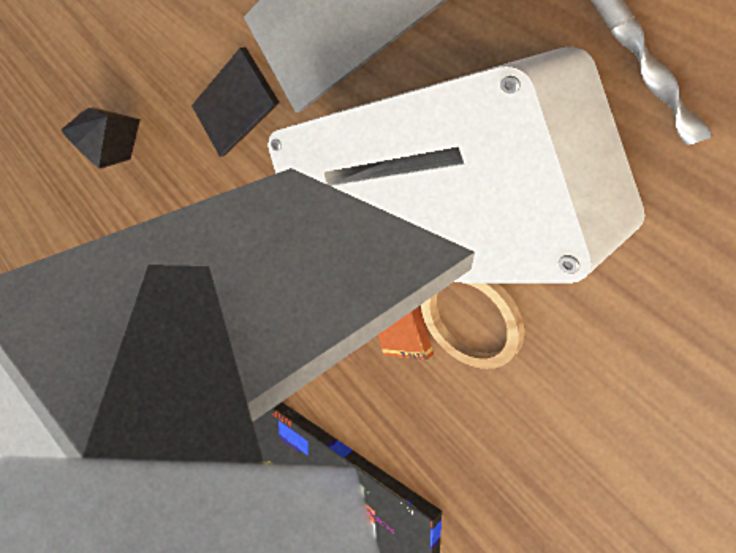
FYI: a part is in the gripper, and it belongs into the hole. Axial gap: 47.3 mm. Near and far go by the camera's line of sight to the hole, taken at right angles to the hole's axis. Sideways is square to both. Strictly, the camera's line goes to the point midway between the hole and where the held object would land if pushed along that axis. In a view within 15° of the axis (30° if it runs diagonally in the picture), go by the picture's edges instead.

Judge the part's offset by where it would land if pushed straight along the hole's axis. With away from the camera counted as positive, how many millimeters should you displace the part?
25.7 mm

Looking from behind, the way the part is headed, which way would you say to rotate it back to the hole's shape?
Counterclockwise.

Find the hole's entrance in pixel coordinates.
(385,168)

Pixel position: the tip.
(370,212)

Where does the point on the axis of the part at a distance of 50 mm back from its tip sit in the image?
(230,280)

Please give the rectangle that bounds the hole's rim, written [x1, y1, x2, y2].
[322, 146, 463, 185]

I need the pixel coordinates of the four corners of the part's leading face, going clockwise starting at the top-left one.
(291,167), (475,251), (471,269), (290,182)

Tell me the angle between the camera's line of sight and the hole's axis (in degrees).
38°

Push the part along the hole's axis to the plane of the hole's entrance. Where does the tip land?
(462,167)

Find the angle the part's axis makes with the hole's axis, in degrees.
0°
